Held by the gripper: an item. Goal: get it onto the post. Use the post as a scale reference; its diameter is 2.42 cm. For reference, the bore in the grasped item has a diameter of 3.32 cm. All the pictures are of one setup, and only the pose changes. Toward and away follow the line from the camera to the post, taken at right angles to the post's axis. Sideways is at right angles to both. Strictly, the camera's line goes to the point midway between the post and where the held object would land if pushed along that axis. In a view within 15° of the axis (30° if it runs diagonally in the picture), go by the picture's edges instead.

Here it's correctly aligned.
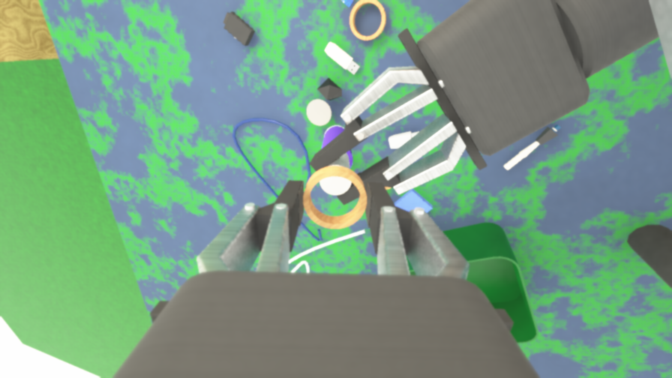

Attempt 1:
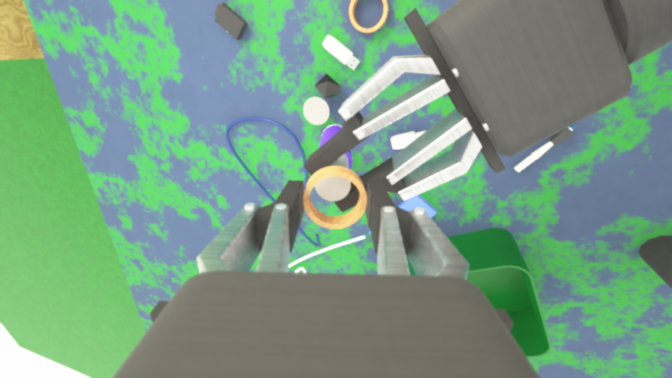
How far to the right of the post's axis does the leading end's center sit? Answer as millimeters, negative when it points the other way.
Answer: 1.7

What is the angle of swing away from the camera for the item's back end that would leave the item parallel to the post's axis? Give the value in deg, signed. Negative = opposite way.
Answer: 0

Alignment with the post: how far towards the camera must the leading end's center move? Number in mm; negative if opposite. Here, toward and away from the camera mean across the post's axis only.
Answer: 5.6

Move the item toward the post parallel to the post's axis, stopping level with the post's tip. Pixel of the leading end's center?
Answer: (335, 192)

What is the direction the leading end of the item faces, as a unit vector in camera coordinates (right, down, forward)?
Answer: [-0.01, -0.38, 0.93]

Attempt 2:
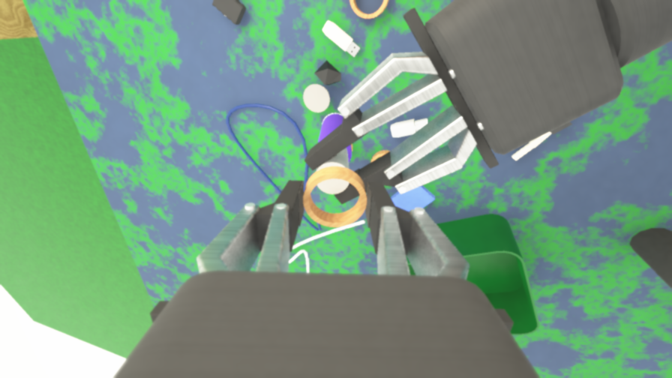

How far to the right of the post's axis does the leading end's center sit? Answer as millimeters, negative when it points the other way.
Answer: 2.2

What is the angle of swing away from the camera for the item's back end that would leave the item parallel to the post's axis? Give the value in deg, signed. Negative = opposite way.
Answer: -4

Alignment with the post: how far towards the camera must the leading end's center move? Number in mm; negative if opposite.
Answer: 5.2

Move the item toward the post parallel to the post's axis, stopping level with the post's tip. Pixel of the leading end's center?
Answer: (335, 185)

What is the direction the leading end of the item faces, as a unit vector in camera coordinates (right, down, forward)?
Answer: [0.01, -0.50, 0.87]

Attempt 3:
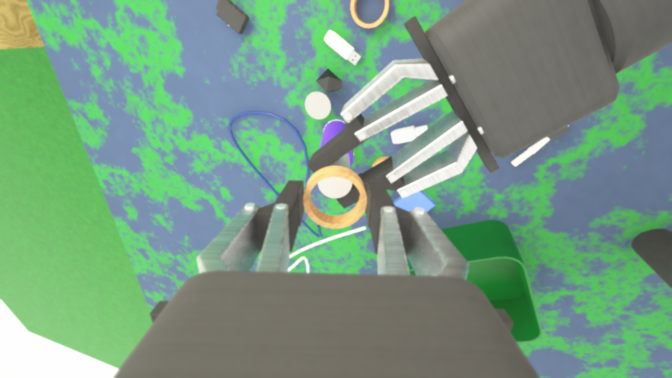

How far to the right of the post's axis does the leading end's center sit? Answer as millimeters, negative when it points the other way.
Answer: 0.3

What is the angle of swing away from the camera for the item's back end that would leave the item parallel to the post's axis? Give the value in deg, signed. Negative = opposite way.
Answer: 0

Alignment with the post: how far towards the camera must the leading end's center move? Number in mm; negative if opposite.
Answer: 2.8

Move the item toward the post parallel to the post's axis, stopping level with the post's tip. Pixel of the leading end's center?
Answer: (335, 186)

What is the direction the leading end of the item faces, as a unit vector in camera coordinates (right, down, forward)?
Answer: [0.01, -0.41, 0.91]

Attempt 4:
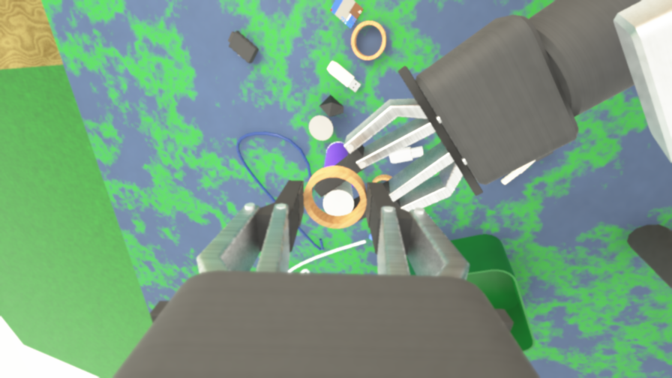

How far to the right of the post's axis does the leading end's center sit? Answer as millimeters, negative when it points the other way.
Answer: -1.6

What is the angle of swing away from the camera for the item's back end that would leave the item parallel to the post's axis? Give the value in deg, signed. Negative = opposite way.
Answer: -3

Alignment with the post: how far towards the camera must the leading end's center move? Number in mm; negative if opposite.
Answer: -21.3

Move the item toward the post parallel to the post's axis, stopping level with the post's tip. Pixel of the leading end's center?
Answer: (336, 179)

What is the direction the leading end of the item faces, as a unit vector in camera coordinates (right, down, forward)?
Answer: [0.11, -0.42, 0.90]

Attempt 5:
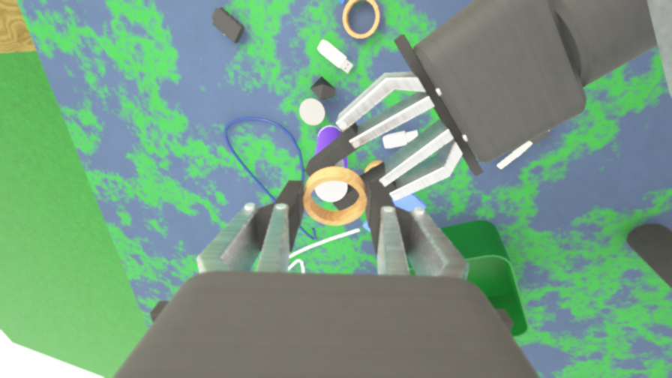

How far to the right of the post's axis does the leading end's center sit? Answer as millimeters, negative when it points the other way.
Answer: 2.7

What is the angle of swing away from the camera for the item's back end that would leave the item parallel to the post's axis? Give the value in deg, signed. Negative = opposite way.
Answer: -13

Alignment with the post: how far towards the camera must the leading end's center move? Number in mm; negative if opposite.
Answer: -5.9

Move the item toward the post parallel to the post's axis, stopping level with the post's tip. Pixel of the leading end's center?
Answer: (334, 179)

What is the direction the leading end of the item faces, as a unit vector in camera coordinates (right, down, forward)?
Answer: [0.01, -0.60, 0.80]

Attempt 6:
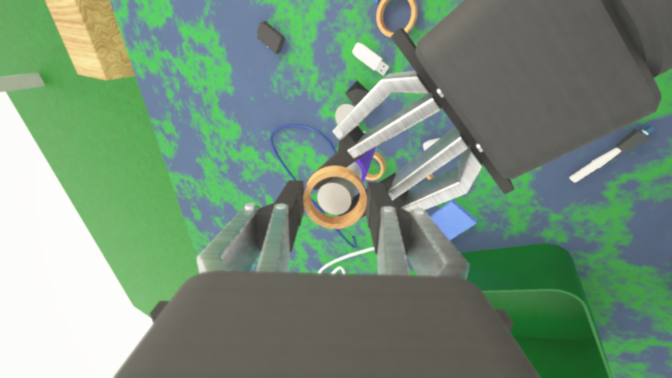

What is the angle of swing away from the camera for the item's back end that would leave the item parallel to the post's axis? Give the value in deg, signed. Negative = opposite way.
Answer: 7

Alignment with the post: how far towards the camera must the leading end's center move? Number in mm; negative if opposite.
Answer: -6.8

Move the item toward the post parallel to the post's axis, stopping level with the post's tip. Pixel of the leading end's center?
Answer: (337, 190)

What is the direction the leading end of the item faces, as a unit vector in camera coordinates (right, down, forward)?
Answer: [0.01, -0.38, 0.93]

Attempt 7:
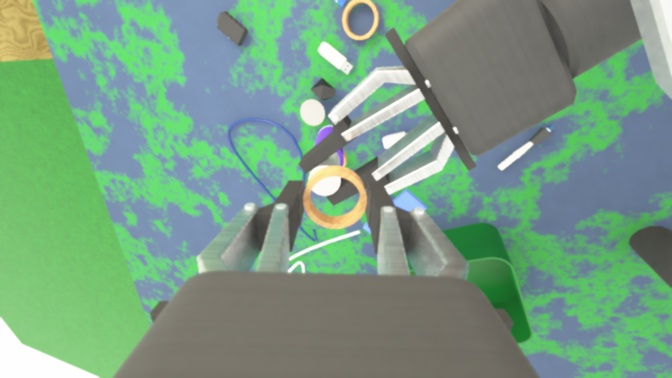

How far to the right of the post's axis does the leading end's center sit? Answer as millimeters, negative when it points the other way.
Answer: 8.3

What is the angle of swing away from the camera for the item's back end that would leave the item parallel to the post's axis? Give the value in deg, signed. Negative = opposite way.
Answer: 0

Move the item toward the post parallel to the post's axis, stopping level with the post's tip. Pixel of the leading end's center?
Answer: (335, 181)

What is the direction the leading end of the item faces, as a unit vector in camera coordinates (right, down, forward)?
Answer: [0.01, -0.38, 0.93]
